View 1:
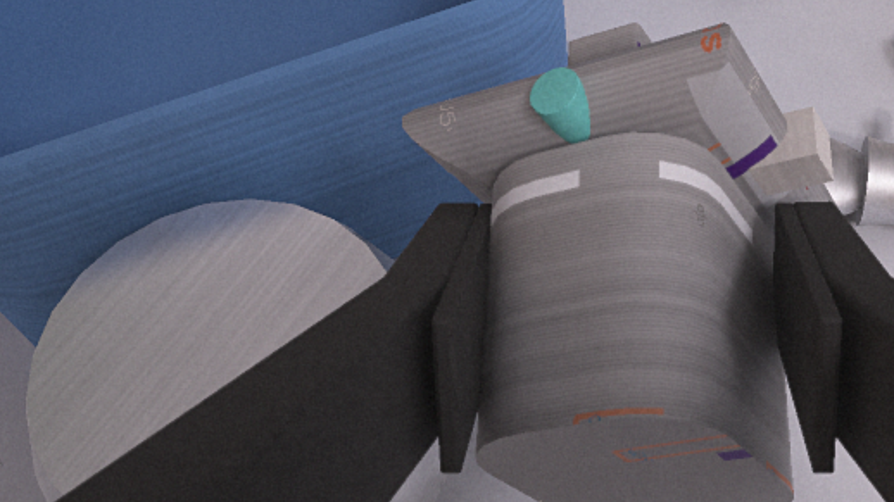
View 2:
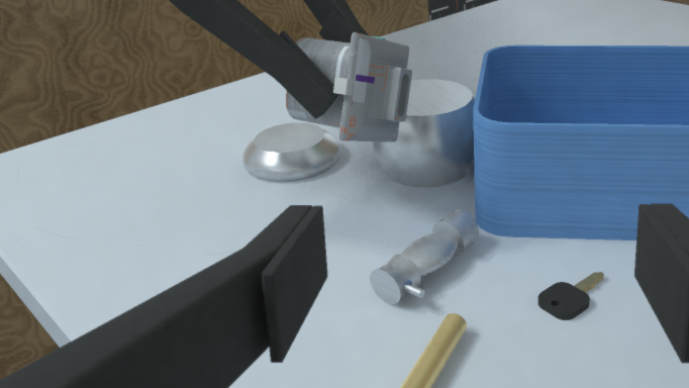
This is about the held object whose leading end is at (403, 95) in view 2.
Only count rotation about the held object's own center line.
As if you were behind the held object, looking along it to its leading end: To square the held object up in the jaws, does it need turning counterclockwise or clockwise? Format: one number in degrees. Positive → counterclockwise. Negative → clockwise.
-24
